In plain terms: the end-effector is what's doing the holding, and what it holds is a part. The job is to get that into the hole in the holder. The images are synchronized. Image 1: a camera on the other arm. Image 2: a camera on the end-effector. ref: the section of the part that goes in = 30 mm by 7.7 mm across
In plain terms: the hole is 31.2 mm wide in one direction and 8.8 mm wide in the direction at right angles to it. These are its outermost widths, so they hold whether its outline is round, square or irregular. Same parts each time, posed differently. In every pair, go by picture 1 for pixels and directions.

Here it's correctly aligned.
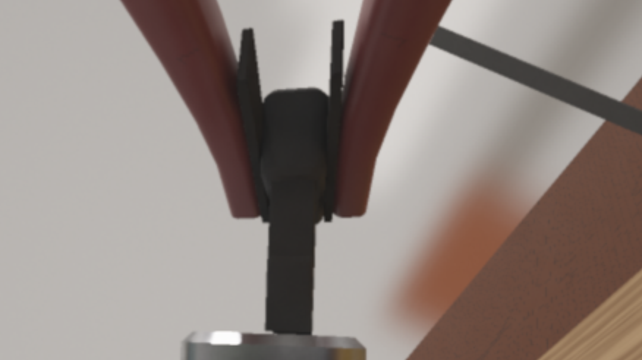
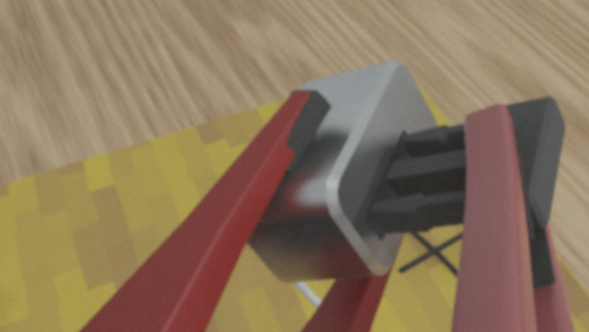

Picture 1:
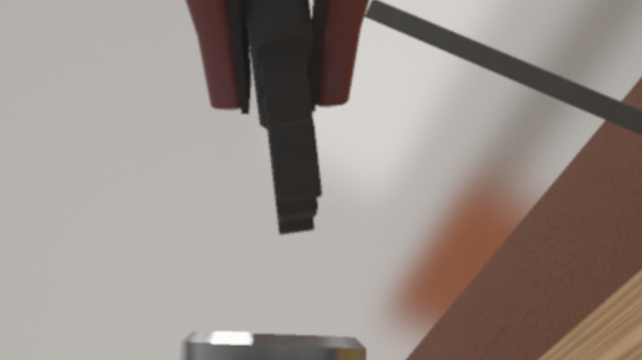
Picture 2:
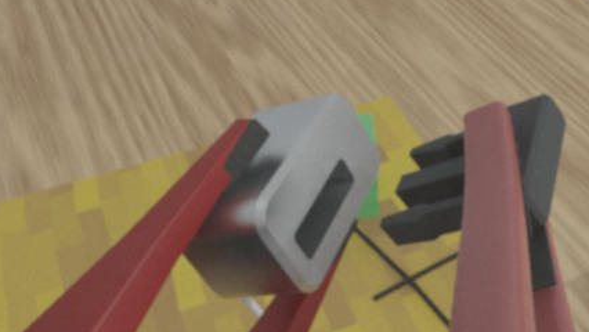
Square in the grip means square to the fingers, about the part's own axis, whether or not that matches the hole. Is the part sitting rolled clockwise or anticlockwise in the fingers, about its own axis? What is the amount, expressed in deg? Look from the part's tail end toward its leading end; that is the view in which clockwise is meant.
0 degrees
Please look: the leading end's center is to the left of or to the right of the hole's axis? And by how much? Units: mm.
0.4 mm right

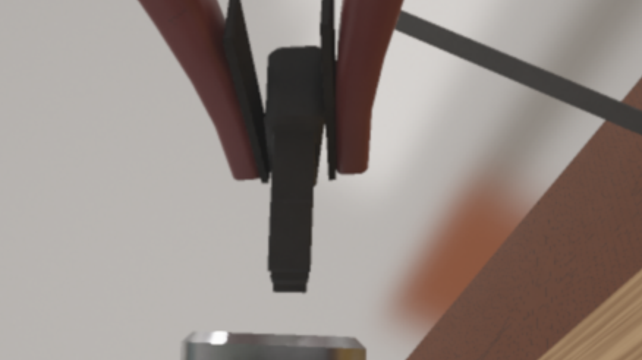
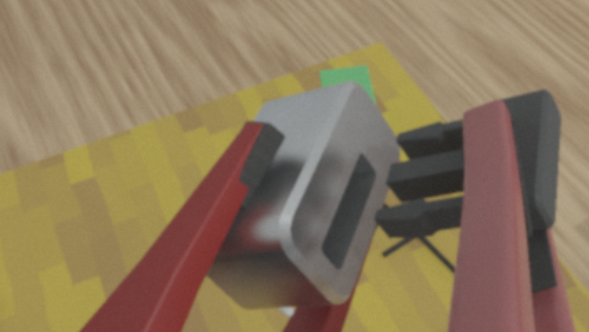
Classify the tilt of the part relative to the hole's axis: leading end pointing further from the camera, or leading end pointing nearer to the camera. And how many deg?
2 degrees nearer
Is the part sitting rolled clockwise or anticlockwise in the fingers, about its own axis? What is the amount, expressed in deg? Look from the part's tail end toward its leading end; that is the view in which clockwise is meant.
7 degrees anticlockwise
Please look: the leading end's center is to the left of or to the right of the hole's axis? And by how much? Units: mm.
0.8 mm left
